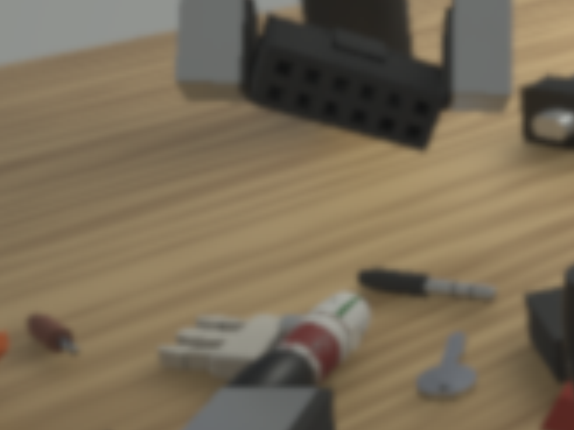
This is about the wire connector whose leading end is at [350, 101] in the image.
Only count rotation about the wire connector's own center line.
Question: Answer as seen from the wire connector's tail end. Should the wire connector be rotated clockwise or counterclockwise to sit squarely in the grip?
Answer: clockwise
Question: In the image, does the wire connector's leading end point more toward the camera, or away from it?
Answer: toward
